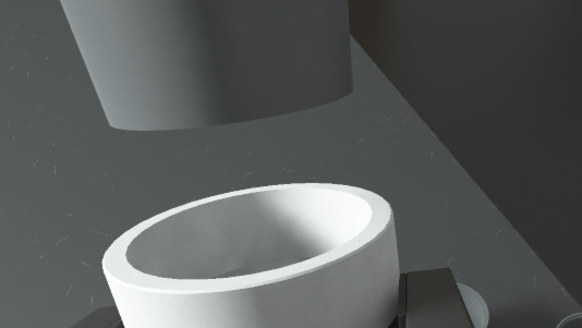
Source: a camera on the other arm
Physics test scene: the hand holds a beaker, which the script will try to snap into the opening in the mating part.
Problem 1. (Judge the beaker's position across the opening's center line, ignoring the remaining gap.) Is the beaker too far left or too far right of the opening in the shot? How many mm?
Right, 2 mm
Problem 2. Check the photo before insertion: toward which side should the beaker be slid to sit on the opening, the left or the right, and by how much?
The left, 2 mm
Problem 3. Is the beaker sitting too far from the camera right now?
No
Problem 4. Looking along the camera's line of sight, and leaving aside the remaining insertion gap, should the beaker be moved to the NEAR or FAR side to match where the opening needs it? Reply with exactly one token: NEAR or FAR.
FAR
